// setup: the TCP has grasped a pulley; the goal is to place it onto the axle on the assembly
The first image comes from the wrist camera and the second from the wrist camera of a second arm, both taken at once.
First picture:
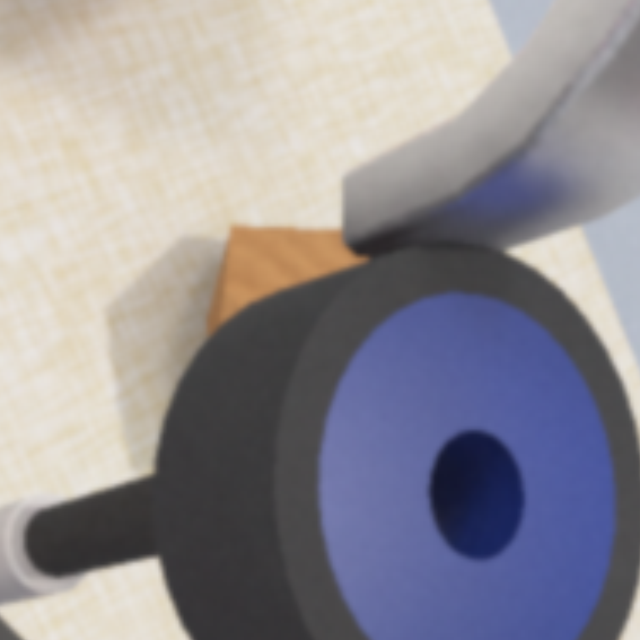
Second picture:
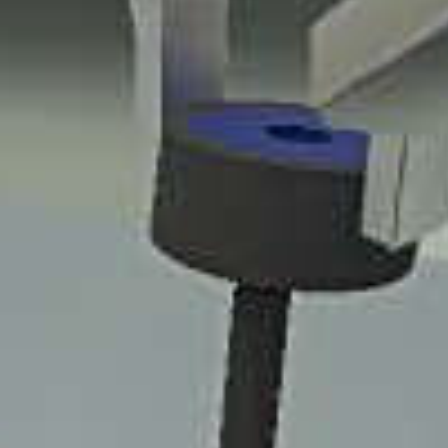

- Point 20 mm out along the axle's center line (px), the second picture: [276, 153]
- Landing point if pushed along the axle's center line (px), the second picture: [275, 290]
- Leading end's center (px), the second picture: [280, 250]
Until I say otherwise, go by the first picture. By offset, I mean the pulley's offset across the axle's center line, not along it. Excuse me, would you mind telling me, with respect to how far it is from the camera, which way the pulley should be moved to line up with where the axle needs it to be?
Farther from the camera
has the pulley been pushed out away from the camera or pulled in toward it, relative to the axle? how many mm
pulled in toward the camera, 2.5 mm
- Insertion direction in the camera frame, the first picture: [-0.50, 0.10, 0.86]
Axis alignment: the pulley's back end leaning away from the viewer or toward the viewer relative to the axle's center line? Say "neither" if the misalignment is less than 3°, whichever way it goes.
neither
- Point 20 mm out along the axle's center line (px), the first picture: [452, 436]
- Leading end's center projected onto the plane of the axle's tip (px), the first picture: [293, 519]
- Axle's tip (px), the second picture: [263, 283]
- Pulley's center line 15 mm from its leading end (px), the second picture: [296, 152]
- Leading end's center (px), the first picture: [336, 510]
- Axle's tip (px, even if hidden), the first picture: [304, 476]
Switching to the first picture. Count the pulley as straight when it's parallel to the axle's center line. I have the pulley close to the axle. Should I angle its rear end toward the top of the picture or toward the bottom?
Top
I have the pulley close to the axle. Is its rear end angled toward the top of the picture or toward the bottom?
Bottom
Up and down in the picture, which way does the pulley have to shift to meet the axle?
Up
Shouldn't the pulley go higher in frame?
Yes
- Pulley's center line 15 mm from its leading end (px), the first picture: [453, 497]
